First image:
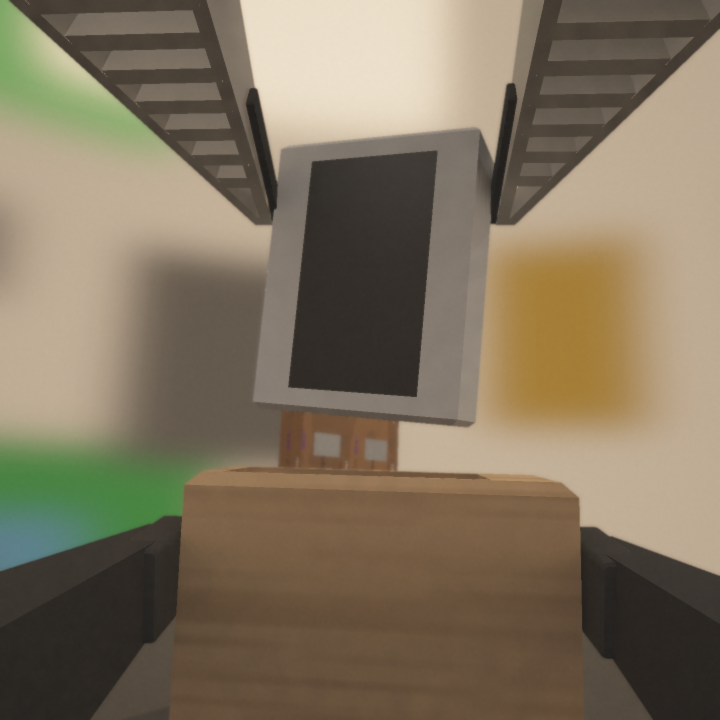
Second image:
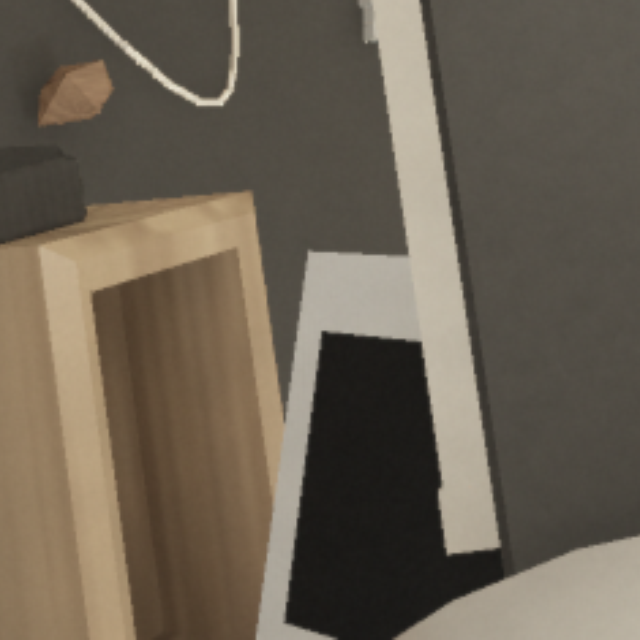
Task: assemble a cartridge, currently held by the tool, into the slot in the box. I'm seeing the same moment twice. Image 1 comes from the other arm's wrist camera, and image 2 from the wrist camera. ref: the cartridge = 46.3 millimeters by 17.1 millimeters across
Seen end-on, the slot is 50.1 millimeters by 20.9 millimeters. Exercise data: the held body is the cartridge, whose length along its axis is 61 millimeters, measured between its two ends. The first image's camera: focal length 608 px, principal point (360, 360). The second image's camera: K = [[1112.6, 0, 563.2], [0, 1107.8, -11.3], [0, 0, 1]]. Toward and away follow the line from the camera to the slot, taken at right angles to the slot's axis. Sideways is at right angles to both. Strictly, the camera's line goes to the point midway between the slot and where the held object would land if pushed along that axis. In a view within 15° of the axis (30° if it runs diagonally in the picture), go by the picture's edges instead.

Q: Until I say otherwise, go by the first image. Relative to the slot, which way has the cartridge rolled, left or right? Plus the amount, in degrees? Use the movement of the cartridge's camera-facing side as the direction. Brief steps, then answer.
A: Across its leading end, its midline runs from (276, 409) to (460, 426)
Matched to the slot, that would run from (265, 408) to (462, 427)
So it's rolled about 18° left
Final answer: Left, 18°

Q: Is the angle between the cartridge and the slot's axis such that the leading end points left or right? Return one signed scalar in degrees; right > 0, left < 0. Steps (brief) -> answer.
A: Leading end at (362, 417)
50 mm back along its center line: (383, 198)
If it were straight, that would be at (368, 200)
The difference has a component of 14.5 px right
At about 4.35 px/mm, that's 14.5 / 4.35 = 3.3 mm
Its tail end leans asin(3.3 / 50) = 4° that way, so its leading end points left
Final answer: -4

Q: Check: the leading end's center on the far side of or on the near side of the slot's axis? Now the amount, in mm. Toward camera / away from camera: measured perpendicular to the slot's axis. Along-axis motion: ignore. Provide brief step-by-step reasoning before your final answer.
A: The first image: leading end at (362, 417), slot at (358, 472)
The second image: leading end at (325, 460), slot at (198, 485)
Let g be the gap along the axis, d the offset away from the first image's camera, and s the offset to the right in the first image
s ≈ 0.5 mm
In the first image it looks 11.9 mm out along the axis: 1.0 g + 0.05 d = 11.9
In the second image it looks 13.5 mm out along the axis: 0.67 g + 0.64 d + 0.38 s = 13.5
Solving: g = 11.5 mm, d = 8.8 mm
Final answer: Far side, 8.8 mm

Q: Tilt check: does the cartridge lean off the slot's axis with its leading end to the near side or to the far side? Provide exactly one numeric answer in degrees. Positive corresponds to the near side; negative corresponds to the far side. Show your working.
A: Leading end at (362, 417)
50 mm back along its center line: (383, 198)
If it were straight, that would be at (368, 200)
The difference has a component of 2.9 px to the near side
At about 1.72 px/mm, that's 2.9 / 1.72 = 1.7 mm
Its tail end leans asin(1.7 / 50) = 2° that way, so its leading end points to the far side
Final answer: -2

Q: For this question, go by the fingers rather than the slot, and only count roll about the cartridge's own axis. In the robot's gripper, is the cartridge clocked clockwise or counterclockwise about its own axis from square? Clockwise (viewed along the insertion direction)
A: Clockwise
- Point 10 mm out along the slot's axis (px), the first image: (360, 423)
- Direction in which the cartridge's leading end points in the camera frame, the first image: [-0.09, 0.99, -0.10]
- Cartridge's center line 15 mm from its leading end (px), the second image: (425, 479)
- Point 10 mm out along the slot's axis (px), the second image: (260, 492)
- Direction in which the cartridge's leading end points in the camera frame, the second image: [-0.84, 0.09, 0.53]
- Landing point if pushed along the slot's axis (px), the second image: (255, 454)
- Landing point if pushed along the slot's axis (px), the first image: (361, 470)

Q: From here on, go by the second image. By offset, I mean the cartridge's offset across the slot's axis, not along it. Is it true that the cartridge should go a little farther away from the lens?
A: No
